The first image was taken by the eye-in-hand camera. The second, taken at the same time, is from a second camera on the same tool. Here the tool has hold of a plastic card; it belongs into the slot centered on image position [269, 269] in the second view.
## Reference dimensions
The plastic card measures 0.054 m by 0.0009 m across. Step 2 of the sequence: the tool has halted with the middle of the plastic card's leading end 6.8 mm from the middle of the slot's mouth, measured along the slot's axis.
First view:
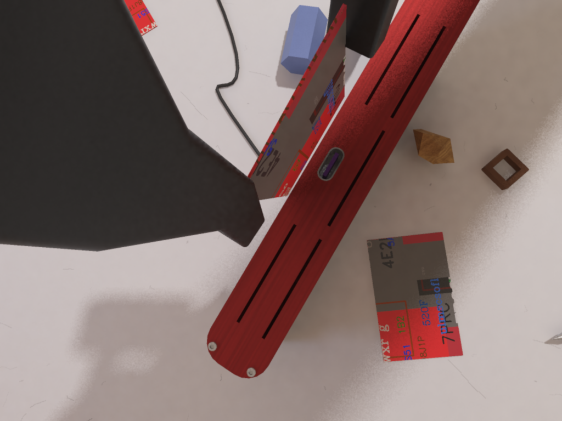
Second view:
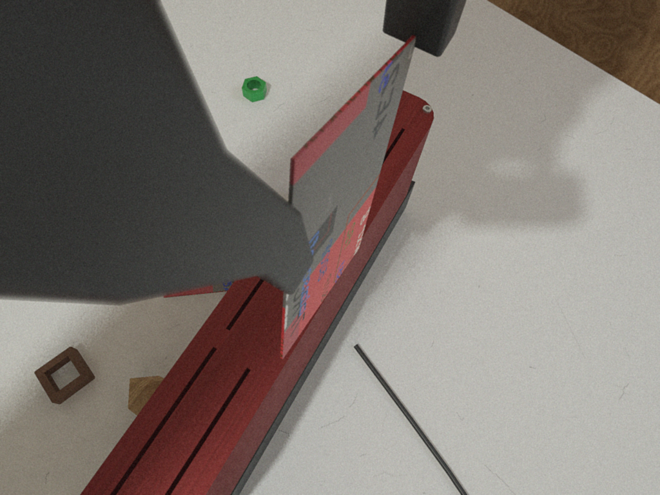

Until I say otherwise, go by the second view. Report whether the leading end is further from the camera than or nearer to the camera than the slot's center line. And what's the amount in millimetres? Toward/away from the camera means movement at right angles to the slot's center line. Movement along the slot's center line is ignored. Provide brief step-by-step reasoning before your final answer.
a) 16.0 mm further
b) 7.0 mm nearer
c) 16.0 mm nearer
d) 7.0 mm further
The second view: leading end at (323, 298), slot at (269, 269)
The first view: leading end at (314, 147), slot at (356, 177)
Let g be the gap along the axis, d the offset away from the second view's camera, and s the offset to the right in the second view
s ≈ 18.8 mm
In the second view it looks -14.3 mm out along the axis: 0.4 g + 0.91 d - 0.13 s = -14.3
In the first view it looks 4.1 mm out along the axis: 0.24 g - 0.8 d - 0.55 s = 4.1
Solving: g = 6.8 mm, d = -16.0 mm
Answer: c

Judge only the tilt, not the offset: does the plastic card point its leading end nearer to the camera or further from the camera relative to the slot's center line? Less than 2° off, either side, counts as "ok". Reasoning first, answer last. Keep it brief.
Leading end at (323, 298)
50 mm back along its center line: (341, 204)
If it were straight, that would be at (328, 233)
The difference has a component of 29.5 px further from the camera
At about 3.36 px/mm, that's 29.5 / 3.36 = 8.8 mm
Its rear end leans asin(8.8 / 50) = 10° that way, so its leading end points nearer to the camera
Answer: Nearer
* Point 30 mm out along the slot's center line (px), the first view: (364, 162)
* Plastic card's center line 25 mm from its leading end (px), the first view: (309, 140)
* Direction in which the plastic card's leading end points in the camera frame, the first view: [0.17, -0.06, 0.98]
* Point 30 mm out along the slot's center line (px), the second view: (261, 232)
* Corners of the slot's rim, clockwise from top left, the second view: (303, 216), (307, 218), (230, 329), (227, 326)
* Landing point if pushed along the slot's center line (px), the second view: (322, 304)
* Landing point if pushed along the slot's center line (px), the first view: (314, 151)
